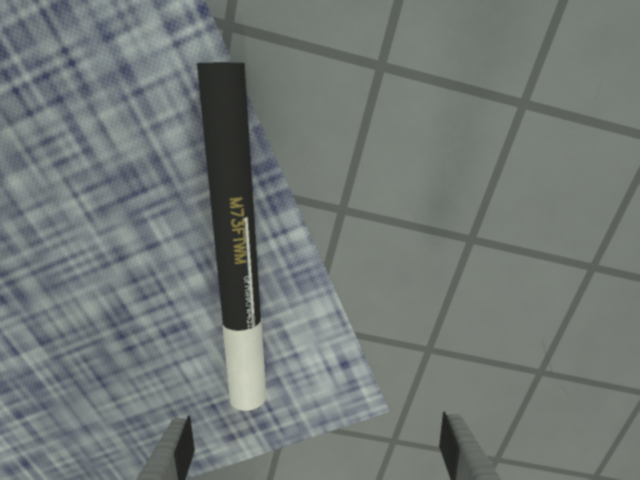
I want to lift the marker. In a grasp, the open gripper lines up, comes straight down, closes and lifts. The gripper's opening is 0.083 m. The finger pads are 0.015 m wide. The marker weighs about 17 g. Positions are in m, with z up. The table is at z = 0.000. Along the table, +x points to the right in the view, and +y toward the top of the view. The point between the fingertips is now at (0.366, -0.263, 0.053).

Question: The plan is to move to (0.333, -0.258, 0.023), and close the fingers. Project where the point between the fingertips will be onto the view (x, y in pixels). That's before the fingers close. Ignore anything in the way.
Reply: (234, 362)

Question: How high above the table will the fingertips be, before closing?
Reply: 0.023 m

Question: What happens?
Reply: The fingers miss it, and close on air.

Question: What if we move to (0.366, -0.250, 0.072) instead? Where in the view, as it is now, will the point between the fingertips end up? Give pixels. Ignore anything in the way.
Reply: (317, 445)

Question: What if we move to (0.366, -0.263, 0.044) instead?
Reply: (317, 411)

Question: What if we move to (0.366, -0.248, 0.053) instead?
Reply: (317, 394)

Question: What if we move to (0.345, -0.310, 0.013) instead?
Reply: (270, 444)

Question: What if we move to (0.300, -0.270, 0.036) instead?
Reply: (141, 412)
